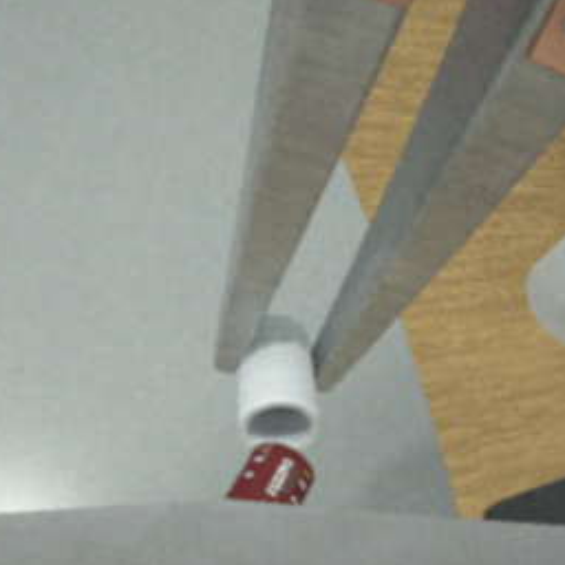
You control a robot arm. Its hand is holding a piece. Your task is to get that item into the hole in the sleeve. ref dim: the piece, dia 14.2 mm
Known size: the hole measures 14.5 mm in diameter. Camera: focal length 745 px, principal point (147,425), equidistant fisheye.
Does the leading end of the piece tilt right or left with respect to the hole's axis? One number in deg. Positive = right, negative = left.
26
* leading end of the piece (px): (284,463)
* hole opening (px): (279,428)

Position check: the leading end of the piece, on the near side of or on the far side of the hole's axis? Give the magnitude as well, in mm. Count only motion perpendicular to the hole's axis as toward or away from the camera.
2 mm to the near side

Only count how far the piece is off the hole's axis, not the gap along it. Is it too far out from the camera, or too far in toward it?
Too far in toward the camera, 2 mm.

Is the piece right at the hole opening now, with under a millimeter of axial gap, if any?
no
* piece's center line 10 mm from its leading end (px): (264,499)
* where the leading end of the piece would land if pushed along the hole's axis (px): (281,423)
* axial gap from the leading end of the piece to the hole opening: 11 mm
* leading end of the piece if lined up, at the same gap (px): (281,468)

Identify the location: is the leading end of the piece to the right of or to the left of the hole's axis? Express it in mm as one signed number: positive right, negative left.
1
